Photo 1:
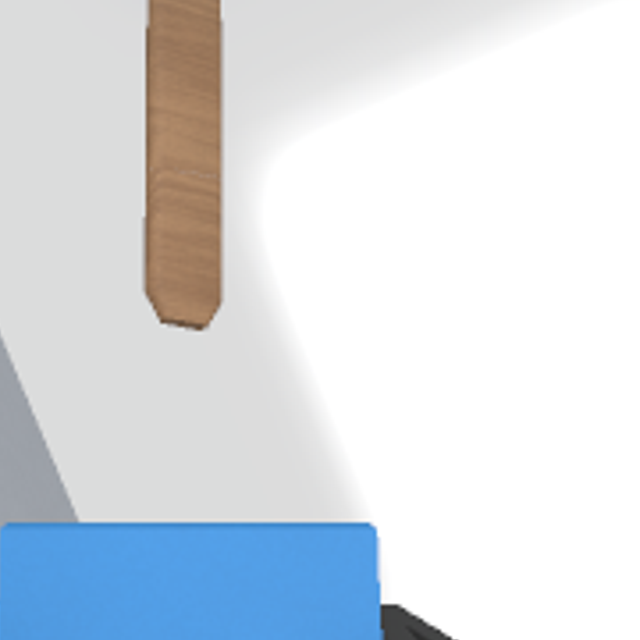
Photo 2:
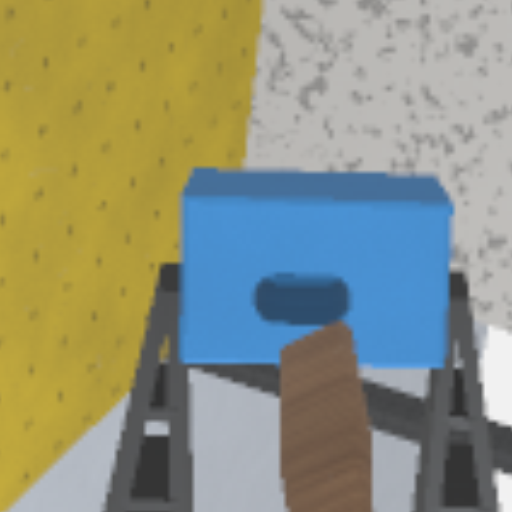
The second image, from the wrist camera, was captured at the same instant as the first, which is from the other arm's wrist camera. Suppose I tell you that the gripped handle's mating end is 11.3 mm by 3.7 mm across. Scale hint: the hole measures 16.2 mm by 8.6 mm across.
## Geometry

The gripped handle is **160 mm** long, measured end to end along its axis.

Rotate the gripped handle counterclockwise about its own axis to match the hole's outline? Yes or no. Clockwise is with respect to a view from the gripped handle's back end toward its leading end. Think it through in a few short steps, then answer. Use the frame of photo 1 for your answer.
Across its leading end, its midline runs from (160,319) to (206,328)
Matched to the hole, that would run from (158,324) to (209,324)
So it's rolled about 27° counterclockwise
Final answer: no
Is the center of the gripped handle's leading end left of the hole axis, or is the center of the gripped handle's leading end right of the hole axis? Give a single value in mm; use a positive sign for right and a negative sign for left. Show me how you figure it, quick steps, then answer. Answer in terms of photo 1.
Leading end at (183,324), hole at (170,539)
Gap along the axis ≈ 29.0 mm
Pushed straight in, it lands at (184,539)
Its miss has a component of 14.1 px right
Scale that way ≈ 7.87 px/mm
Offset = 14.1 / 7.87 = 1.8 mm
Final answer: 1.8
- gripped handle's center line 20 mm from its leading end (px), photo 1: (184,185)
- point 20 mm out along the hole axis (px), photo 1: (170,389)
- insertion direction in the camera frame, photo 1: [0.00, 0.98, -0.22]
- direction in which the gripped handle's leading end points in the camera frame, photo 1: [-0.01, 0.97, -0.23]
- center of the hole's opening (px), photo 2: (302,299)
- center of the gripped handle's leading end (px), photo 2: (315,338)
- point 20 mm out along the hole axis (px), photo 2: (303,325)
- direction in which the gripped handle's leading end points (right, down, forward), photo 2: [-0.02, -0.25, 0.97]
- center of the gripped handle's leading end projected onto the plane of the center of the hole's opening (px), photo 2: (313,300)
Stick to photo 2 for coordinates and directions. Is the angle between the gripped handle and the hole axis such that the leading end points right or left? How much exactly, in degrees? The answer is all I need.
0°
